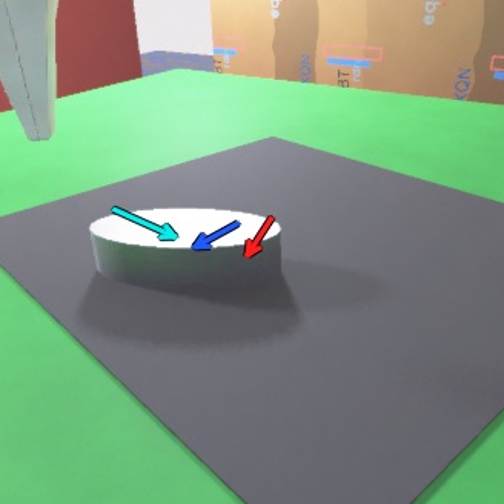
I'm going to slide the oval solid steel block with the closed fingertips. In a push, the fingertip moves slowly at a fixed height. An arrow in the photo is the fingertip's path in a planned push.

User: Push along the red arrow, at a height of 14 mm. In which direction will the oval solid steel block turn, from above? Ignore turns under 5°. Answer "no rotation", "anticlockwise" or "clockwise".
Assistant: clockwise

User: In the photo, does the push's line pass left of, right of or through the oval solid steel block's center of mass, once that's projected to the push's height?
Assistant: Right of it

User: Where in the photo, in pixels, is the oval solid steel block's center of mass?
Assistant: (186, 247)

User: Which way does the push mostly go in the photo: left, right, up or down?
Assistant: down

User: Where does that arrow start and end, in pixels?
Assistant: From (271, 218) to (247, 254)
